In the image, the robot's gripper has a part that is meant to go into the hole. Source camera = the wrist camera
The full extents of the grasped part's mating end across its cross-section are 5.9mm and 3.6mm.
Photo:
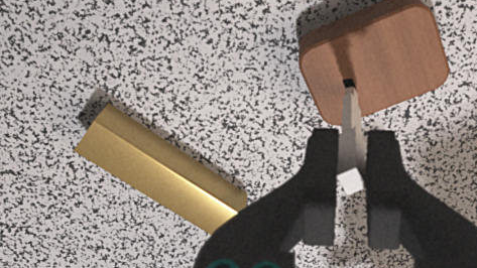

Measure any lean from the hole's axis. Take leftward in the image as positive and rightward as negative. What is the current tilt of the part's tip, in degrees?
-5°
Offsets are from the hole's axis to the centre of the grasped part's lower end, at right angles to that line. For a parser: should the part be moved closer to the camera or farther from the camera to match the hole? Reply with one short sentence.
It should be moved closer to the camera.
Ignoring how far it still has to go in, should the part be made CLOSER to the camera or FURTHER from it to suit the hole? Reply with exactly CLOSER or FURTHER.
CLOSER
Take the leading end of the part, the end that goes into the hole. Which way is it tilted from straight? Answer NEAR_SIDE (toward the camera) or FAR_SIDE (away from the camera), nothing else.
FAR_SIDE
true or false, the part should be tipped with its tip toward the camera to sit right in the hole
true
